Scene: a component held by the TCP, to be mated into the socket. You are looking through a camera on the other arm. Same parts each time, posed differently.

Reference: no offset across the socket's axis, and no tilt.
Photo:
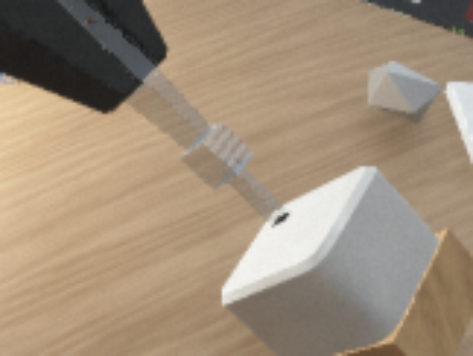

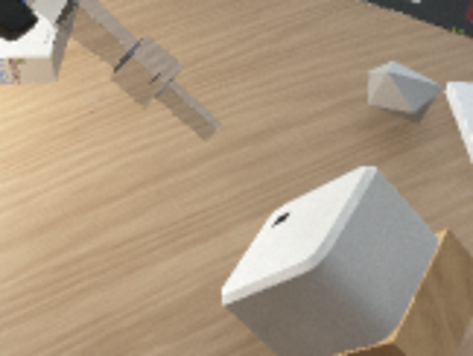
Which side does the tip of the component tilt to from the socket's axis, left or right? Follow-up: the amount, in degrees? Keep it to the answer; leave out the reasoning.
right, 2°

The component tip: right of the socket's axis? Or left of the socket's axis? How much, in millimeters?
right, 4 mm

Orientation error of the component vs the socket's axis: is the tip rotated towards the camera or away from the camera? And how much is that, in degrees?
towards, 8°
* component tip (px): (214, 132)
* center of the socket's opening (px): (281, 218)
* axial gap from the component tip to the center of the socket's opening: 28 mm

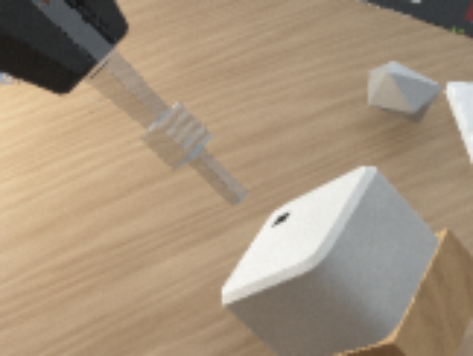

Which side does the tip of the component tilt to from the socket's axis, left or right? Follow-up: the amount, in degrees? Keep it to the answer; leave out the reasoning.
left, 1°

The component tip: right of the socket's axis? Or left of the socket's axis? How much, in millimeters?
left, 4 mm

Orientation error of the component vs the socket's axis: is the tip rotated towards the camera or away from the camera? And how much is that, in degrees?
towards, 1°
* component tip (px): (239, 198)
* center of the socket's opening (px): (281, 218)
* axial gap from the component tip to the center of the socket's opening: 12 mm

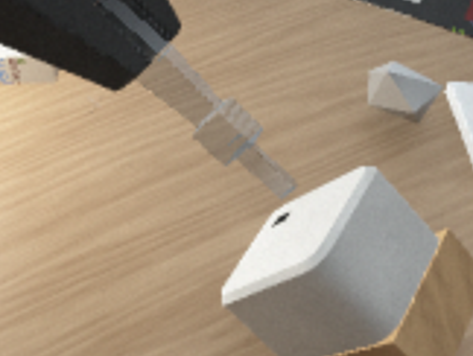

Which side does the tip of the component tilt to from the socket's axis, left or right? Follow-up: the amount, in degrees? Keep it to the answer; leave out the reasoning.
0°

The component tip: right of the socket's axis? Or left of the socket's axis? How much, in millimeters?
right, 6 mm

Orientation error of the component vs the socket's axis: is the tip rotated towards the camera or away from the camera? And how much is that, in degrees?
towards, 1°
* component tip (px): (289, 191)
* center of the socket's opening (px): (281, 218)
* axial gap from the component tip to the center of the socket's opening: 3 mm

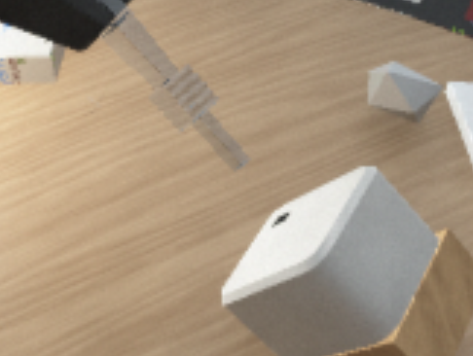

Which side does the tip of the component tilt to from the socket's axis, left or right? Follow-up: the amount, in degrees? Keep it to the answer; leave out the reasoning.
left, 5°

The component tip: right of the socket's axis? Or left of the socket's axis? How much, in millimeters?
right, 3 mm

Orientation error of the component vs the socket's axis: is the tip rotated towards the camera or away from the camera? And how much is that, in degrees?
towards, 4°
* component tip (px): (242, 164)
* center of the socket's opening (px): (281, 218)
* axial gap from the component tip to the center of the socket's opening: 17 mm

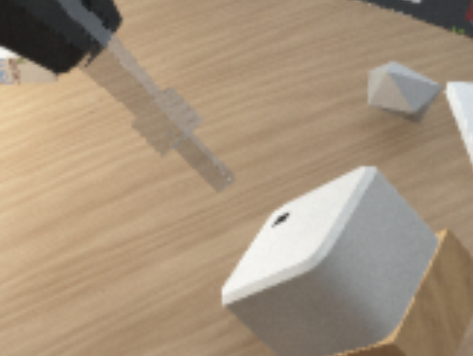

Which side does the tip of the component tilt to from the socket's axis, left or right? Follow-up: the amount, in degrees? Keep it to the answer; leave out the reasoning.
left, 3°

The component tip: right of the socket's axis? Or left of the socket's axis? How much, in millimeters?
left, 3 mm

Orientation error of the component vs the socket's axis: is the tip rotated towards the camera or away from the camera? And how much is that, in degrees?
towards, 5°
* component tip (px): (227, 184)
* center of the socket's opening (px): (281, 218)
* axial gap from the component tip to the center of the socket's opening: 15 mm

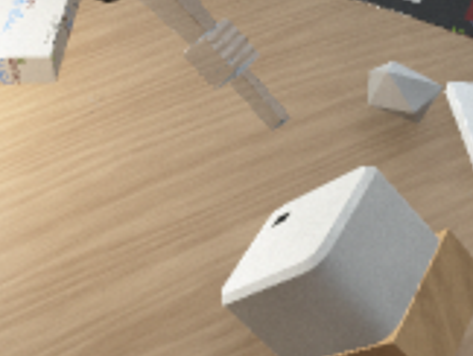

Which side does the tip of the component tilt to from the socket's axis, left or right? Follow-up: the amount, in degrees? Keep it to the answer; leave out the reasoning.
left, 4°

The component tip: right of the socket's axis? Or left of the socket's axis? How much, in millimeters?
right, 16 mm

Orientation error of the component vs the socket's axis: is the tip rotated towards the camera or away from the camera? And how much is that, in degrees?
away, 1°
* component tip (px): (281, 123)
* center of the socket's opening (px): (281, 218)
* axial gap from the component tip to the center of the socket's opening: 18 mm

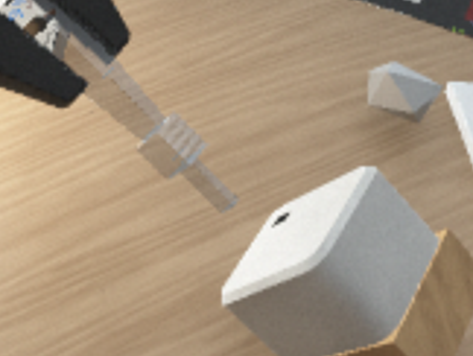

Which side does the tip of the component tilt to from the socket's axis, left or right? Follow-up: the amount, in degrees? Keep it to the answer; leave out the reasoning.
left, 2°

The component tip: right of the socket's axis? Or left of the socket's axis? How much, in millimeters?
left, 7 mm

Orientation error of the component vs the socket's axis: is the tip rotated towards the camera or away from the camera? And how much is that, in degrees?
away, 1°
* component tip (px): (230, 206)
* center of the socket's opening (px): (281, 218)
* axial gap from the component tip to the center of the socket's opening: 10 mm
